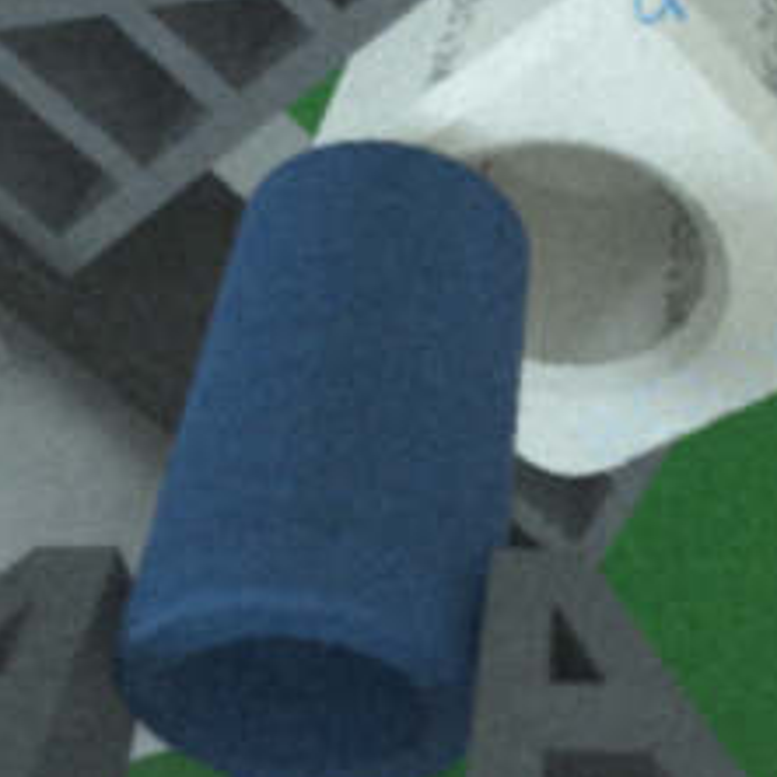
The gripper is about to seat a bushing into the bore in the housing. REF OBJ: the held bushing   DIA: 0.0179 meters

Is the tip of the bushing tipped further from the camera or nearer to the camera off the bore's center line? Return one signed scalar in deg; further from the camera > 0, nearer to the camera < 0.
-2.8
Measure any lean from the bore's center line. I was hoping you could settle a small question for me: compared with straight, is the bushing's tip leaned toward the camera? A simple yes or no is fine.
Yes
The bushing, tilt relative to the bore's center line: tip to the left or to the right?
Left
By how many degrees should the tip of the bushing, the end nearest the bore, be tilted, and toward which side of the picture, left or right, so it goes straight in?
5.0° to the right
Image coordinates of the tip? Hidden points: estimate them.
(386, 253)
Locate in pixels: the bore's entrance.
(560, 278)
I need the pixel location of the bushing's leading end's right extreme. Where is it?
(528, 279)
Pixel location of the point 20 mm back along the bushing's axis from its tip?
(337, 518)
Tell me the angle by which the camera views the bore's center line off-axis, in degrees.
40.7
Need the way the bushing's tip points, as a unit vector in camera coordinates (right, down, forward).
[0.06, -0.70, 0.71]
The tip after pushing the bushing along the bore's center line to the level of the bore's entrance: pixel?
(391, 237)
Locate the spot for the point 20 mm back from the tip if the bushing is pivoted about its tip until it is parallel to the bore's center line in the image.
(305, 499)
